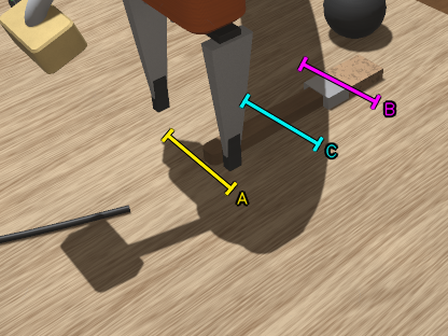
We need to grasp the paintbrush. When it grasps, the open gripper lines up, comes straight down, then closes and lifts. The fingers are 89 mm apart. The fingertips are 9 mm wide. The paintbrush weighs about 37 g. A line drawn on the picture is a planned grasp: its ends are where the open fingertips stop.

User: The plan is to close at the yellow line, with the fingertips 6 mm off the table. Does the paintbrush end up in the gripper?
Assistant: No.
